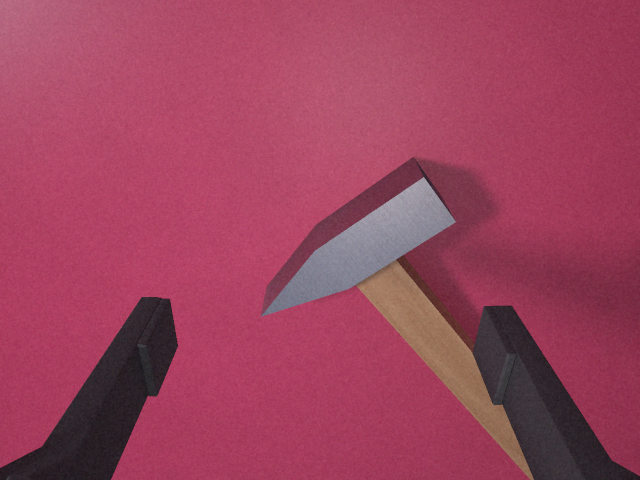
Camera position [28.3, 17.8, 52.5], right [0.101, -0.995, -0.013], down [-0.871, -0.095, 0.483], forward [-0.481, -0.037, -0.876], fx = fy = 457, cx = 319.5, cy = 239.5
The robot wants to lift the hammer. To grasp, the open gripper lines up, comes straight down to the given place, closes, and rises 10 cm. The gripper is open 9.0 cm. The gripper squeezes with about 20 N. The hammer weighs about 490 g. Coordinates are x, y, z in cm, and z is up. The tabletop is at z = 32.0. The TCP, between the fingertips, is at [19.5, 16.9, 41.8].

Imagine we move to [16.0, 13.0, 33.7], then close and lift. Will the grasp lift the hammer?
No.

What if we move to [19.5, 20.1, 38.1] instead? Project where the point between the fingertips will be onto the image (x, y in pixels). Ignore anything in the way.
[238, 252]

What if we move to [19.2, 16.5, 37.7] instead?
[334, 261]
